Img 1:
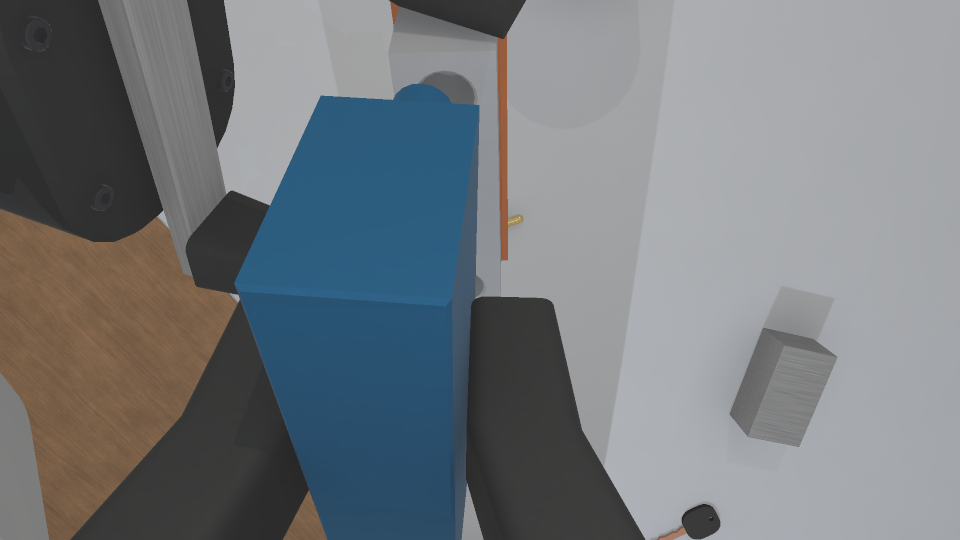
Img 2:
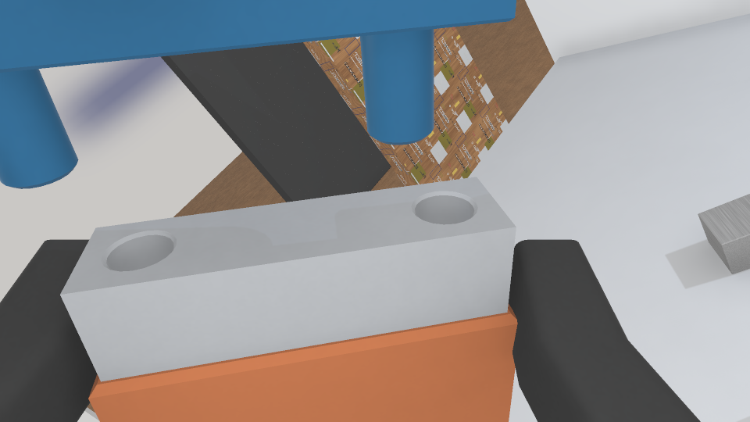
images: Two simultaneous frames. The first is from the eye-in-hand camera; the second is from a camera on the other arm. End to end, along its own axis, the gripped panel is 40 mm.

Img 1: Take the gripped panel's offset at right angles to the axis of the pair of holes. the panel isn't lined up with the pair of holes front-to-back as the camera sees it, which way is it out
forward, toward the camera
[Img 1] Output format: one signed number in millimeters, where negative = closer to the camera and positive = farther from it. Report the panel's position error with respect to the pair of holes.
-6.3
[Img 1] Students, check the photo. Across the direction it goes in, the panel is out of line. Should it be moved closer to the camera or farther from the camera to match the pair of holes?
Farther
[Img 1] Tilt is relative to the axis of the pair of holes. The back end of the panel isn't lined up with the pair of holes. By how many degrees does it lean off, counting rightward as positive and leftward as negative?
-3°
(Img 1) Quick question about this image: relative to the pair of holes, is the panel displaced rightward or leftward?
It's displaced leftward.
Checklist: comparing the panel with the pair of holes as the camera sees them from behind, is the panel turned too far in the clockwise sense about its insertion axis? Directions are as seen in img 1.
Yes
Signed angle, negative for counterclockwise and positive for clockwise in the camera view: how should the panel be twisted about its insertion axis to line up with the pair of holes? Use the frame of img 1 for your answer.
-3°
